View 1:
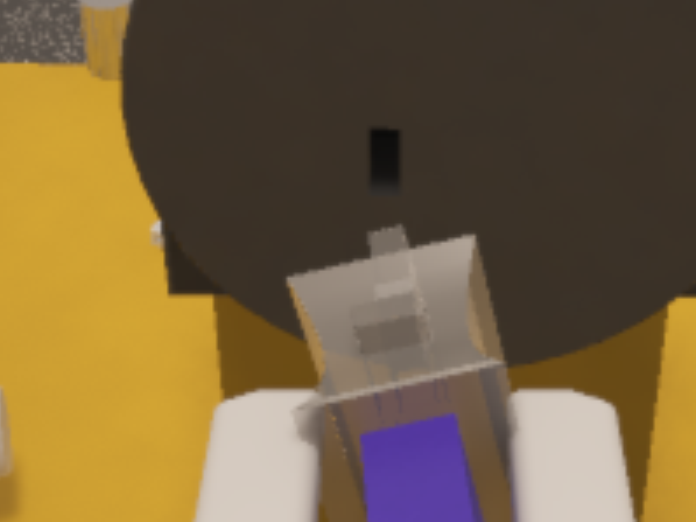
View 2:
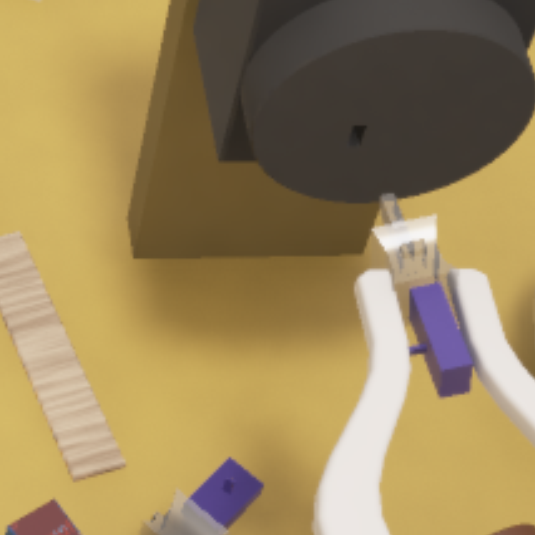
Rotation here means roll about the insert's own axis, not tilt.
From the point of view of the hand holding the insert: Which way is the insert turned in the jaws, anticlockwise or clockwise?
anticlockwise
